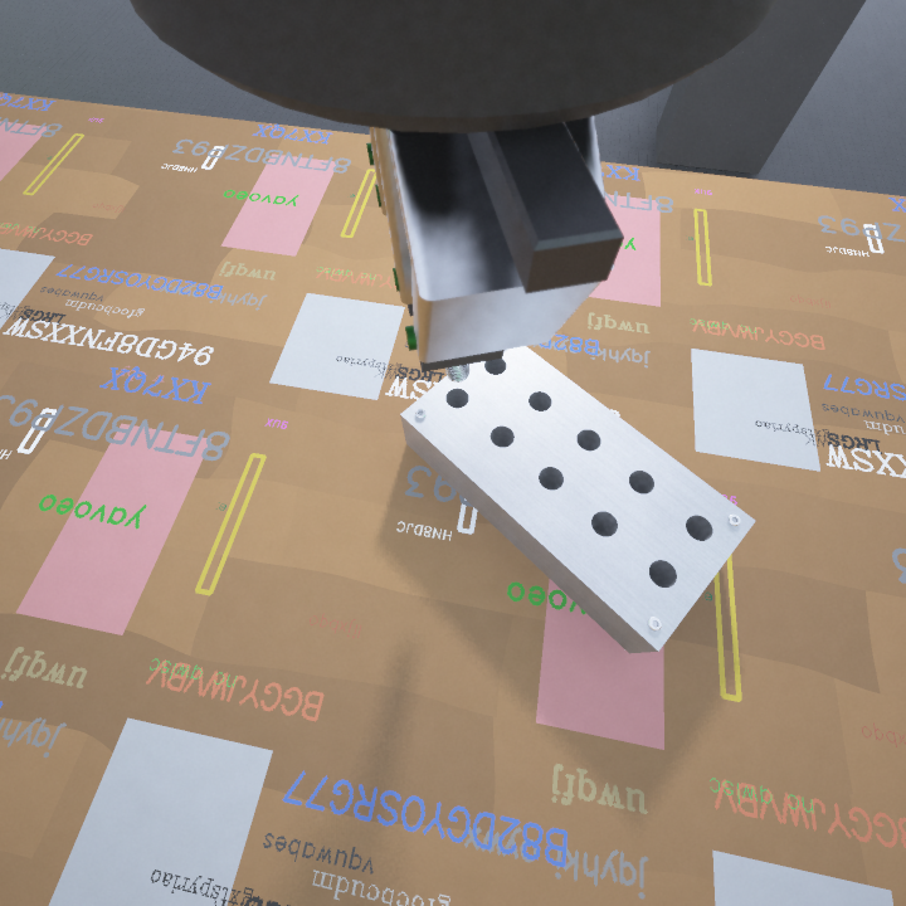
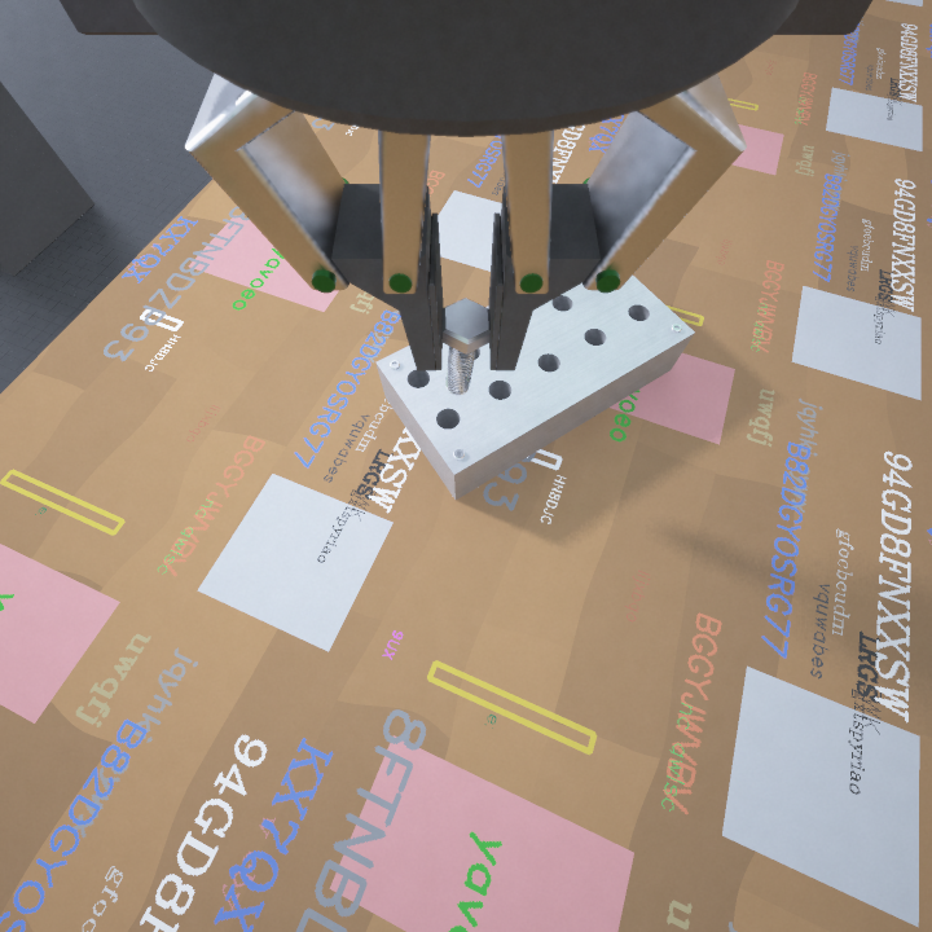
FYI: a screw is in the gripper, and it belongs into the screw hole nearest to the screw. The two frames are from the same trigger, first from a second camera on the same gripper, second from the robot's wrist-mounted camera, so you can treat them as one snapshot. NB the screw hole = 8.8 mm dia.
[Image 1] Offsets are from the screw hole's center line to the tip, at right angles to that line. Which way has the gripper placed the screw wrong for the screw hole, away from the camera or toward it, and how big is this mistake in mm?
Toward the camera, 4 mm.
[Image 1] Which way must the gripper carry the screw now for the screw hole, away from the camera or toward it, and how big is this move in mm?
Away from the camera, 4 mm.
